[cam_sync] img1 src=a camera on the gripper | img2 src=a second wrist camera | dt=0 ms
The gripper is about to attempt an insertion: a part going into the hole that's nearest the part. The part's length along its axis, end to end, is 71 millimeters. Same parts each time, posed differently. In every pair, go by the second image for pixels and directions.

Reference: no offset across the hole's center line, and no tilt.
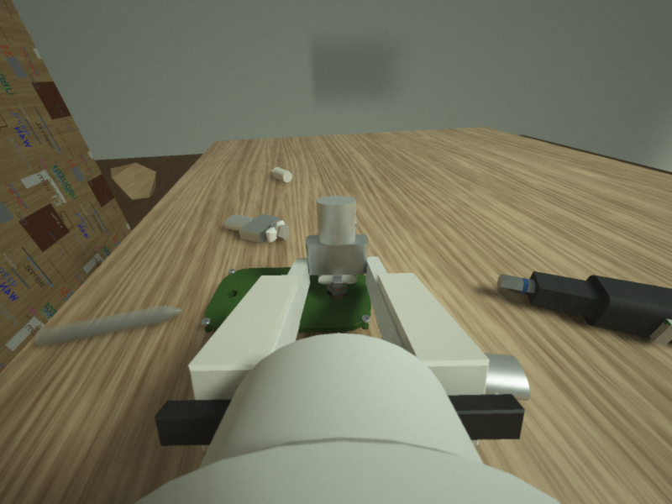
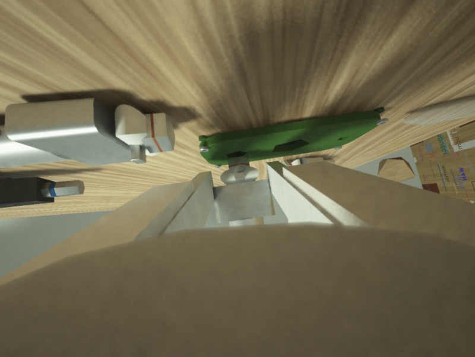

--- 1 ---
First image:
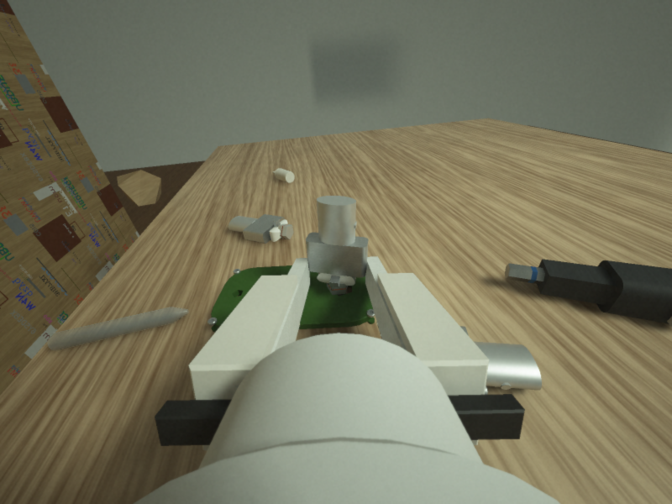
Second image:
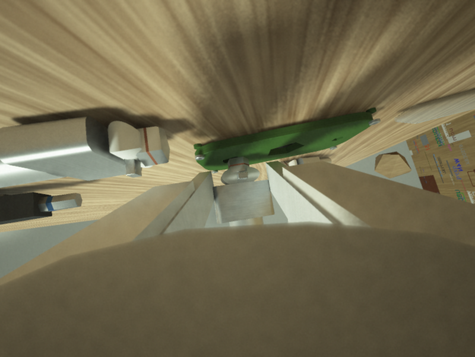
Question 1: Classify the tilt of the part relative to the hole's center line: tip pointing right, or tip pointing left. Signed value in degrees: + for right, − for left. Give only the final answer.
3
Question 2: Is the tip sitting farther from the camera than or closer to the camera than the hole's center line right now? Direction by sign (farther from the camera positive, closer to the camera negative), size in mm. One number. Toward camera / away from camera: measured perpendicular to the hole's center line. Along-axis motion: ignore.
-1.1
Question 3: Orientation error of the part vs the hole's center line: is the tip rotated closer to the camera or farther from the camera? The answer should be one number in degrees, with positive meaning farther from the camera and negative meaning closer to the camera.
0
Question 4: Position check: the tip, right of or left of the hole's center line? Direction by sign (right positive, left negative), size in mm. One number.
3.5
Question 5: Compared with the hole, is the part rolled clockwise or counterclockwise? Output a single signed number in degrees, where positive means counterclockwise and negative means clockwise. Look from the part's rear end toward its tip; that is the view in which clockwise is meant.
-13
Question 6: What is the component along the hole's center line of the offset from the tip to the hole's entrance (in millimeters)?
0.5 mm

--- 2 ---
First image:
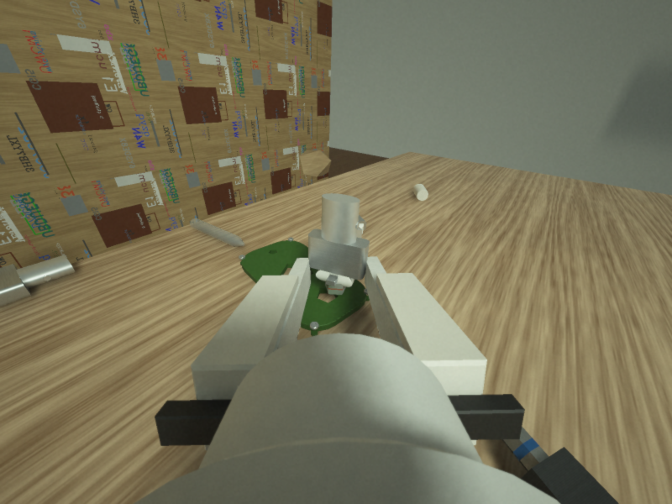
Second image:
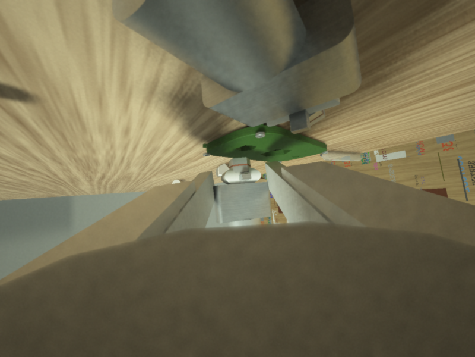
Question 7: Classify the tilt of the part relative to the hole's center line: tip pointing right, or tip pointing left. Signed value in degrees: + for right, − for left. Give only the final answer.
0
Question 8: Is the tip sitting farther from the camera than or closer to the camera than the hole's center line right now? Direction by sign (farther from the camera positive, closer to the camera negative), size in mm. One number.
-3.1
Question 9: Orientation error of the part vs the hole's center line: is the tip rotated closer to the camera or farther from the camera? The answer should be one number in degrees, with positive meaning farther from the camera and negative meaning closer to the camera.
0
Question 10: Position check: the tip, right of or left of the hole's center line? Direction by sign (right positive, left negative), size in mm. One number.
-6.3
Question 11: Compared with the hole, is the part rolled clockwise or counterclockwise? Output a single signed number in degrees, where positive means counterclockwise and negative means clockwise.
27
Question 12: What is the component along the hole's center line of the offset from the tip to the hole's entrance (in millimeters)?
8.5 mm

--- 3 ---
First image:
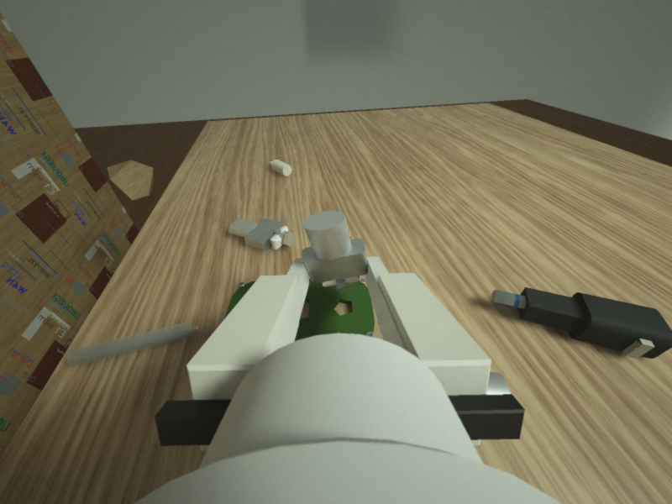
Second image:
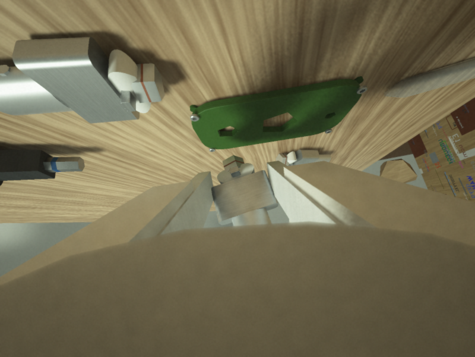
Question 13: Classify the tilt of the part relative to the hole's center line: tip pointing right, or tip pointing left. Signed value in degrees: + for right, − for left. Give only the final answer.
-9
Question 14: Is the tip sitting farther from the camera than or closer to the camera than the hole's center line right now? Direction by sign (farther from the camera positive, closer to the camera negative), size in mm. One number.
3.4
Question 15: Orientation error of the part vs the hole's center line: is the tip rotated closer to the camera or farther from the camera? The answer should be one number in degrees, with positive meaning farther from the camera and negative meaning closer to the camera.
11
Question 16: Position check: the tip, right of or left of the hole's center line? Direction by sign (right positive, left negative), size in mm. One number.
0.2
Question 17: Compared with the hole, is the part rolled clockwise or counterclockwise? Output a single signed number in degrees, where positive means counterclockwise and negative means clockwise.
3
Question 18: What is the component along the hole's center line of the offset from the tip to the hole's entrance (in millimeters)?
23.0 mm

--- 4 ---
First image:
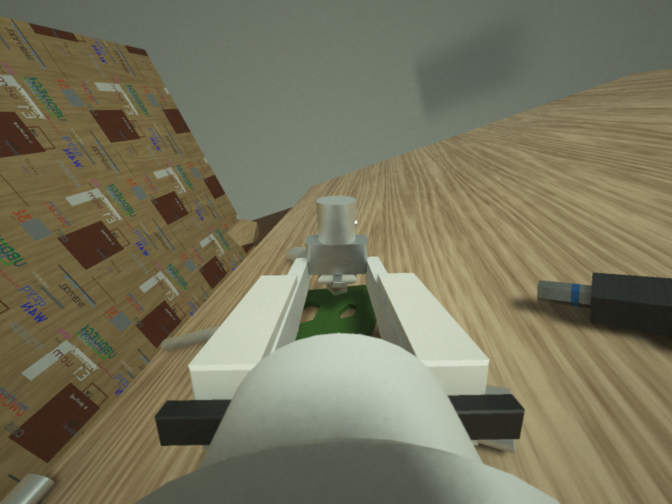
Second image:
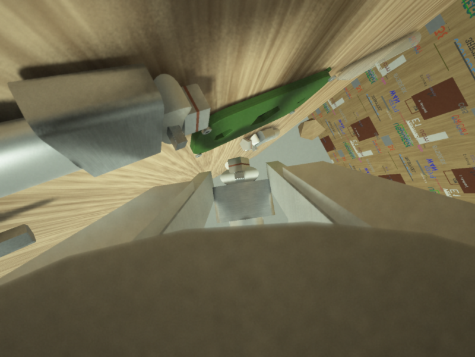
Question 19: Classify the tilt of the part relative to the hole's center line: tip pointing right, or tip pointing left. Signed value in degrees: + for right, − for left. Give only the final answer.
19
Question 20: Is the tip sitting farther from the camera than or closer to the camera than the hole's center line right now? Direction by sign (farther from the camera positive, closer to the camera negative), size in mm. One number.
1.7
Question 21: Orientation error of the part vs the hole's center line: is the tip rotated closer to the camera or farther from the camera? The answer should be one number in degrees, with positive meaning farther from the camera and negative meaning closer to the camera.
10
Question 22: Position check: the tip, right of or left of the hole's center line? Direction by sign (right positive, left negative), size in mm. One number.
0.2
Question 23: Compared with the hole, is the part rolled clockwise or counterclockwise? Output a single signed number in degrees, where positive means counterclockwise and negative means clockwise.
19
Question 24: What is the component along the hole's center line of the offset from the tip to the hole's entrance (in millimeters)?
20.6 mm

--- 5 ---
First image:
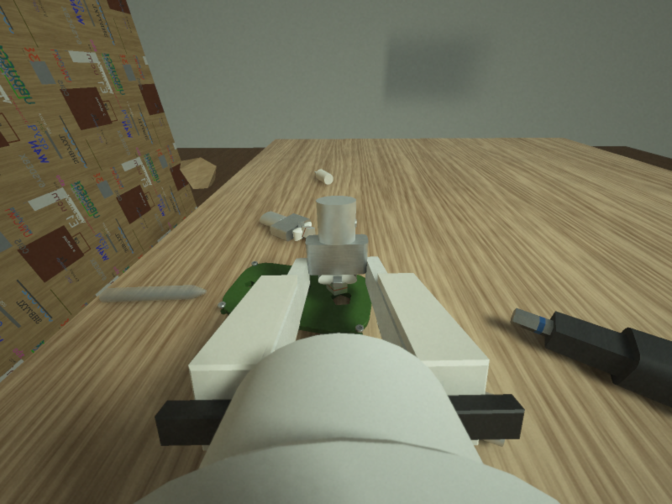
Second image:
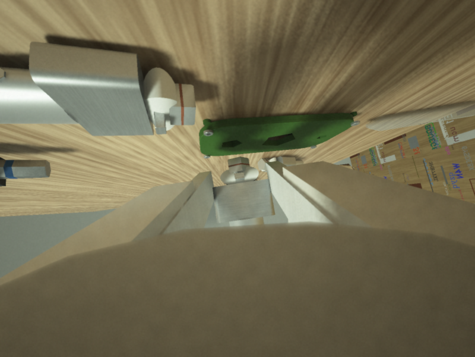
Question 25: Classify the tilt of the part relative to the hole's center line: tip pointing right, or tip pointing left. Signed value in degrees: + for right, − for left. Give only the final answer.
0
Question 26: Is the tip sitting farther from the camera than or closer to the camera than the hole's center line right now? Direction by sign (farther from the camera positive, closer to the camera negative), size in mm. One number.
-3.8
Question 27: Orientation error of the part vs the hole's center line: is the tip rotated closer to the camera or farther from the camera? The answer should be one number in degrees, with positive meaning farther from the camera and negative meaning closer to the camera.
0
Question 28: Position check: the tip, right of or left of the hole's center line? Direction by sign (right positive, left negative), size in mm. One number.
2.8
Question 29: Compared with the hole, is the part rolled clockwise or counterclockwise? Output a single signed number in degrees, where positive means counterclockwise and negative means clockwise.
13
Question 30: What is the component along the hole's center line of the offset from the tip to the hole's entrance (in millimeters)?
13.6 mm
